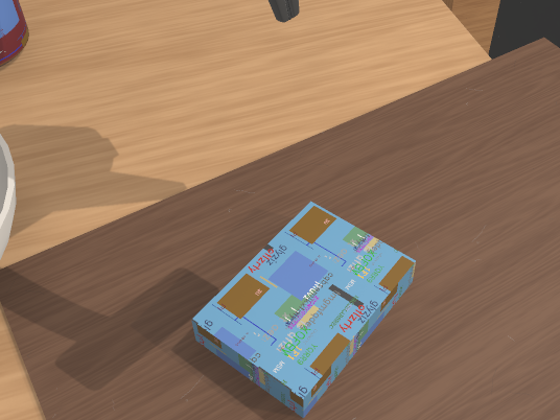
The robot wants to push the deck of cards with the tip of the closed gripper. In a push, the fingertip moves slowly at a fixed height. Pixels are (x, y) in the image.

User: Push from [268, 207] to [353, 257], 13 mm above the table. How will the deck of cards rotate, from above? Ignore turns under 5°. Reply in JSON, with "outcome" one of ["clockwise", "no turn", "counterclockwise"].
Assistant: {"outcome": "clockwise"}

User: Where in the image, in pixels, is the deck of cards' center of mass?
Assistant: [307, 300]
